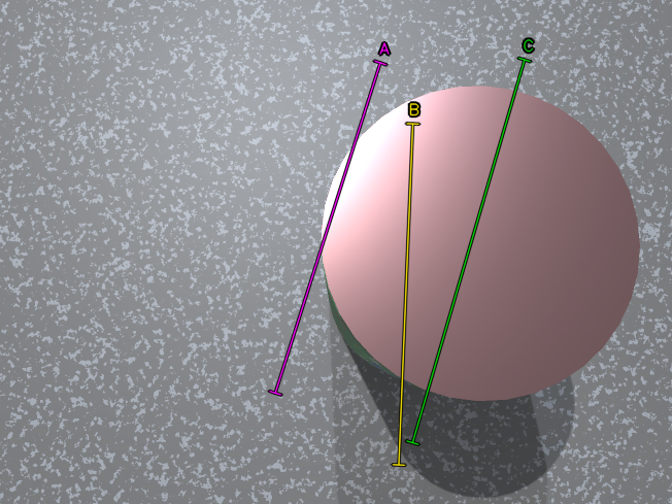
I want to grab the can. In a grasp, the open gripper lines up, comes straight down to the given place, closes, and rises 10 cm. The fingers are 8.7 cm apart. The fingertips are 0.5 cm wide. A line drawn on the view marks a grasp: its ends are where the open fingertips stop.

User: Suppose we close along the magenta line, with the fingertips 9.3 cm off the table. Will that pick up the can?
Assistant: No.
